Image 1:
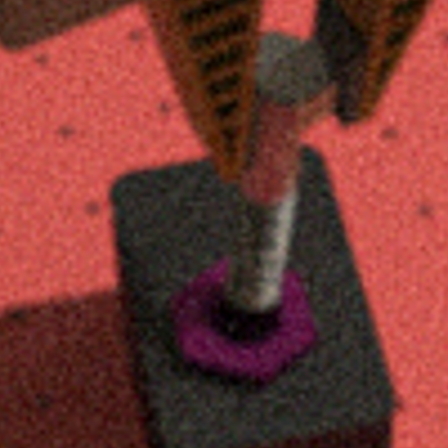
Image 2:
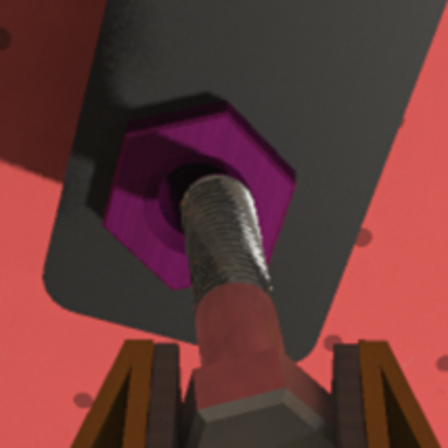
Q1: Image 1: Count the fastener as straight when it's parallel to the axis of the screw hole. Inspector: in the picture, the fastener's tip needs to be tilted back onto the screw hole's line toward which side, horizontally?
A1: Right
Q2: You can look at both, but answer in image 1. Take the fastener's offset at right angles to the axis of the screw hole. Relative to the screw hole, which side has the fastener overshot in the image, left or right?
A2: Right
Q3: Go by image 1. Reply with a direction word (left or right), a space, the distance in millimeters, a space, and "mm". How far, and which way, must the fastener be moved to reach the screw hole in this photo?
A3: left 1.3 mm
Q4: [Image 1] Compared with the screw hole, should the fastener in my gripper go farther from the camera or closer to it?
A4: It should go closer to the camera.
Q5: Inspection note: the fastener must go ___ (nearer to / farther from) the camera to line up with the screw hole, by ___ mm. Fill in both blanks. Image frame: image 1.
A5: Nearer to, 2.2 mm
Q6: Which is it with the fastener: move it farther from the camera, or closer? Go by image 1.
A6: Move it closer to the camera, 2.2 mm.
